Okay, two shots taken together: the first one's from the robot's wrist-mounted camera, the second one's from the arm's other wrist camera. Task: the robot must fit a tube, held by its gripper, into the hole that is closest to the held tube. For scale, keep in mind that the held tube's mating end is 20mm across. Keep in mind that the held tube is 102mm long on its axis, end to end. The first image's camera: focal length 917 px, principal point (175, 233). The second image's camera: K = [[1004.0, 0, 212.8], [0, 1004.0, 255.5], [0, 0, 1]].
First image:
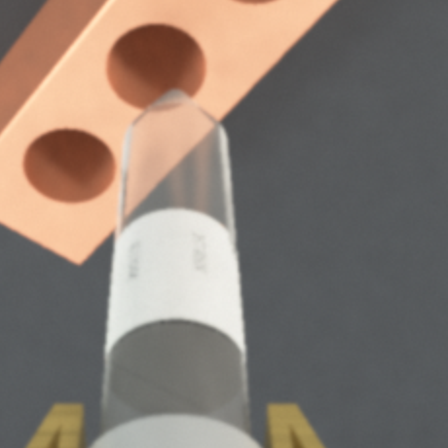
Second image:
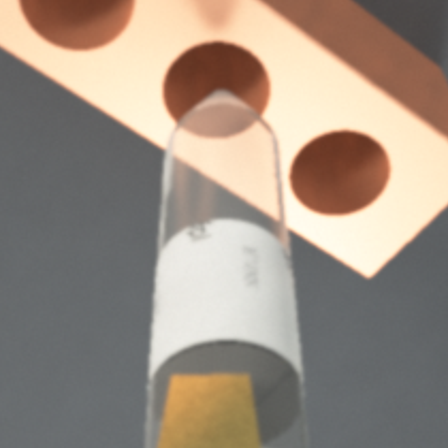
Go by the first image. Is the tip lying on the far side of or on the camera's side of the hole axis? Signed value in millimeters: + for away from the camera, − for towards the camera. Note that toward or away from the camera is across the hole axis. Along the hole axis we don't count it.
0.8
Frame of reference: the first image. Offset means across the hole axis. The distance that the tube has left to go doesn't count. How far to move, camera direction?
0.8 mm toward the camera.
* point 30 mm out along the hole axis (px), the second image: (222, 171)
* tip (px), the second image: (222, 101)
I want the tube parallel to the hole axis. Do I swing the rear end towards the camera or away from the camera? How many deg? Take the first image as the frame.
2° away
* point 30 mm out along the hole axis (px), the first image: (158, 149)
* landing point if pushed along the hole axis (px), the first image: (173, 71)
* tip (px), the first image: (175, 100)
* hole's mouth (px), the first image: (156, 69)
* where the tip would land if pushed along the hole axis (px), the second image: (219, 74)
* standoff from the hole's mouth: 11.5 mm
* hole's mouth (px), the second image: (216, 91)
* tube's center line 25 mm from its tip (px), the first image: (175, 168)
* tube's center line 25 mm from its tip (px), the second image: (223, 176)
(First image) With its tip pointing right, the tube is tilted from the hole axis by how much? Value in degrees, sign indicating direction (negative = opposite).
2
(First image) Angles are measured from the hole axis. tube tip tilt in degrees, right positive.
2
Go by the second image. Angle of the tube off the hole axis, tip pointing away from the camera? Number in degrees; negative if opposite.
-2
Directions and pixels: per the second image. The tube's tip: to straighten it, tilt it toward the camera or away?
Away, by 2°.
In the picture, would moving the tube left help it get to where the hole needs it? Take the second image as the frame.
Yes
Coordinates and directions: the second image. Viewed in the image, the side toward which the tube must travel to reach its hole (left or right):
Left
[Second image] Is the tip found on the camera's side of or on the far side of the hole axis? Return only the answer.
camera's side
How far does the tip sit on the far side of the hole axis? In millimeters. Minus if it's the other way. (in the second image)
-3.8
